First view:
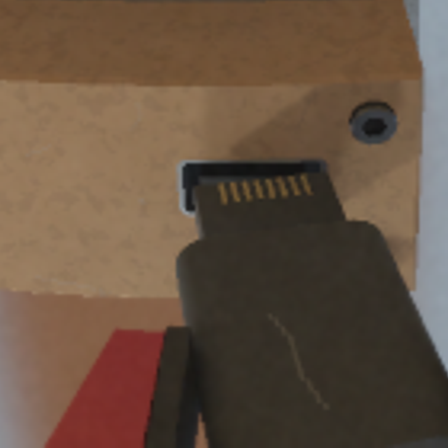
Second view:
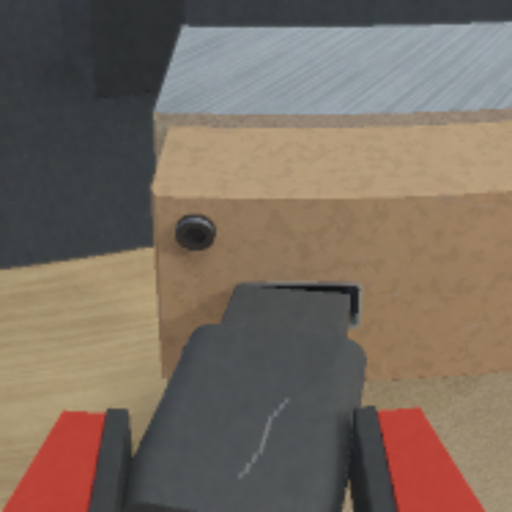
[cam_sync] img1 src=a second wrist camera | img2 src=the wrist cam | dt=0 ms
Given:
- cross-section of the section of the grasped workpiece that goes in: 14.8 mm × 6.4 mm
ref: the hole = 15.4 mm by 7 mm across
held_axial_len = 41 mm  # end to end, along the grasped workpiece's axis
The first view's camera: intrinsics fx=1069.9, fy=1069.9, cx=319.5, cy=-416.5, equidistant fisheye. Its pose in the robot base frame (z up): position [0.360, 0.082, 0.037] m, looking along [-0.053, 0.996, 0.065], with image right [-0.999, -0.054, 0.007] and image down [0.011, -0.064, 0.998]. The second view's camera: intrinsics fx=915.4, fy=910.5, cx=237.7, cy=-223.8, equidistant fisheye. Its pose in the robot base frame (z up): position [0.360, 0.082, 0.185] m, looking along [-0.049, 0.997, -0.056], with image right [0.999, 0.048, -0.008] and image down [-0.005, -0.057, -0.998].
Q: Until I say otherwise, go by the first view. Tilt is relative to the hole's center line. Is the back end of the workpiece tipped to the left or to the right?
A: right

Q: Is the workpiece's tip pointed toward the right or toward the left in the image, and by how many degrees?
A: Toward the left, 9°

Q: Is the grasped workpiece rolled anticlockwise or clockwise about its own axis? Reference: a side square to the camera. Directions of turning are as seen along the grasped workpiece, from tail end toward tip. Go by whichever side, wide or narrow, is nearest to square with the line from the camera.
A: Clockwise

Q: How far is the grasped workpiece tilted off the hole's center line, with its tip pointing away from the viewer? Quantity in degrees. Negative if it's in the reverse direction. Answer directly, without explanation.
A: -1

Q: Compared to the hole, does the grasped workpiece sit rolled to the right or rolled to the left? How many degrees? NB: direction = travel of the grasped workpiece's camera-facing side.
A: 0°
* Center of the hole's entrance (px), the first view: (253, 188)
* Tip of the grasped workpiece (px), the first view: (261, 200)
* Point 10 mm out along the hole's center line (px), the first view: (253, 242)
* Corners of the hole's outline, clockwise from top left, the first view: (181, 163), (322, 161), (323, 210), (185, 212)
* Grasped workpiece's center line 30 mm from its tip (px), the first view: (321, 389)
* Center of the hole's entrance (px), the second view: (299, 306)
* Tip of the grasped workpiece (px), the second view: (292, 308)
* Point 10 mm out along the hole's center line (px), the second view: (300, 352)
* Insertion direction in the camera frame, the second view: [0.05, -0.06, 1.00]
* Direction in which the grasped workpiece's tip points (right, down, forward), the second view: [0.21, -0.04, 0.98]
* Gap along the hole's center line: 1.3 mm
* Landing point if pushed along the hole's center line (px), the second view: (292, 302)
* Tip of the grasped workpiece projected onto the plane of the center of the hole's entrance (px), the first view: (261, 193)

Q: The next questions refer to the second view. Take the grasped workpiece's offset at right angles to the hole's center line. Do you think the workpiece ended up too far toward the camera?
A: Yes

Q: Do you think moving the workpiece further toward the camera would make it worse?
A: Yes
